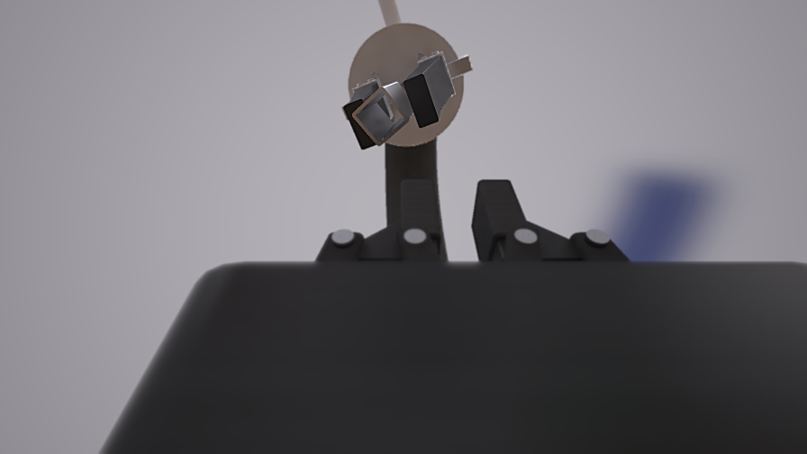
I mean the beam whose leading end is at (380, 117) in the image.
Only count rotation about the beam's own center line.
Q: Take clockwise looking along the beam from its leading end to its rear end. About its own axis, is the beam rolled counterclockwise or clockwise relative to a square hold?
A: Counterclockwise
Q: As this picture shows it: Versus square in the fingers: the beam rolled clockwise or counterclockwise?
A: Counterclockwise
